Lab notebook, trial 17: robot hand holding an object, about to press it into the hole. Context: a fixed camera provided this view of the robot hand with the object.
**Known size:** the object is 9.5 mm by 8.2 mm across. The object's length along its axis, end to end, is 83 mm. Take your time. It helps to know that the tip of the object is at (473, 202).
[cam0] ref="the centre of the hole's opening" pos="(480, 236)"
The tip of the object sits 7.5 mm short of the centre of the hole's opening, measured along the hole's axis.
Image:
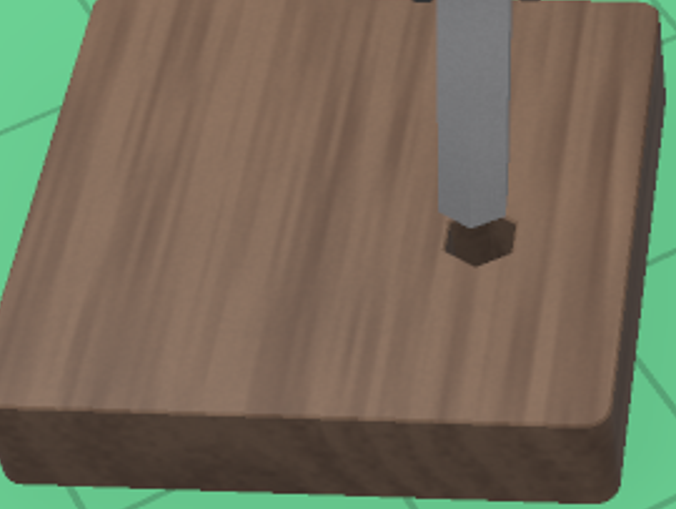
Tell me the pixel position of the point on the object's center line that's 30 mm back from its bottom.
(474, 28)
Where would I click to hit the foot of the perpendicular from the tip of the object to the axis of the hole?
(474, 196)
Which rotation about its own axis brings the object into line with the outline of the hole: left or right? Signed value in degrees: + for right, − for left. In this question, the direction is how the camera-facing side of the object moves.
-2.5
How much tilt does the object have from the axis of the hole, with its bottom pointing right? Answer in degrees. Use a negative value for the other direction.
-6.3
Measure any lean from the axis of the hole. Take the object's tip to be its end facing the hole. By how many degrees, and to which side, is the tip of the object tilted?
6.3° to the left
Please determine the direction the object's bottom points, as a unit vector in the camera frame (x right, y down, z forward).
[-0.08, 0.64, 0.77]
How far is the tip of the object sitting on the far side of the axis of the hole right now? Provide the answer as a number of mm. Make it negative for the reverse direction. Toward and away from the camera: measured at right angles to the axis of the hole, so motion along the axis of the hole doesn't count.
-1
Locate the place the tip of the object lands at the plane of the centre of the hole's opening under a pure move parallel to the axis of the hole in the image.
(479, 242)
